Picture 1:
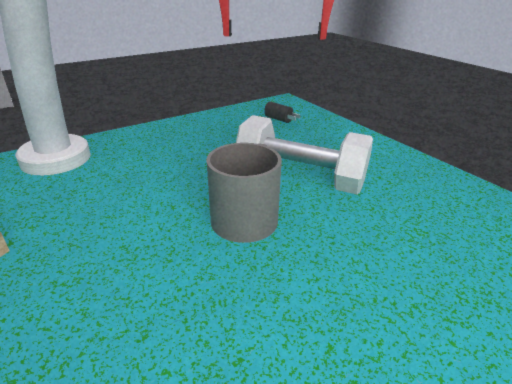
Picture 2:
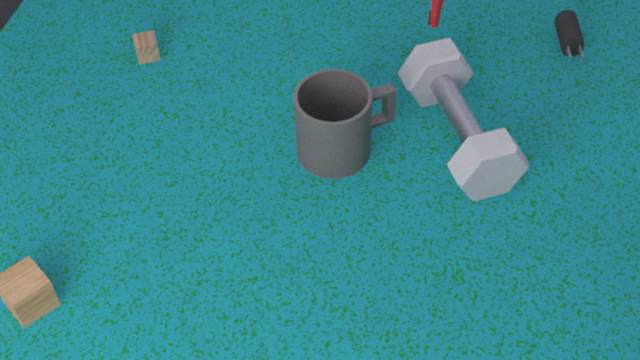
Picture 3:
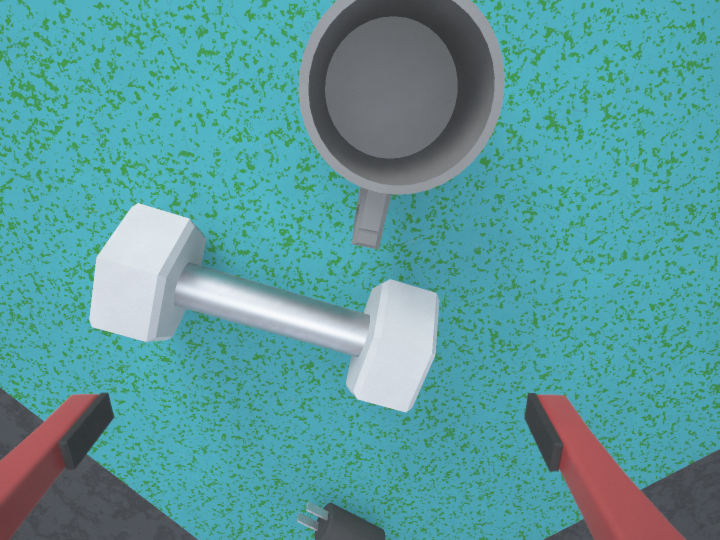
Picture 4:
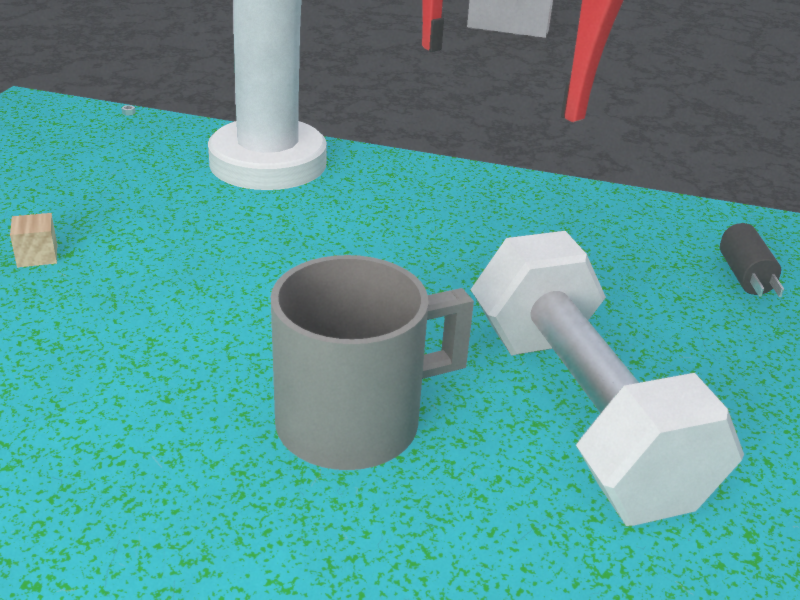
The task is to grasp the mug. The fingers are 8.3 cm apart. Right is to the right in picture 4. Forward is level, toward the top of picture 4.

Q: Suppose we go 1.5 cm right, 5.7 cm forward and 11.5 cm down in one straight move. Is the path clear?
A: Yes
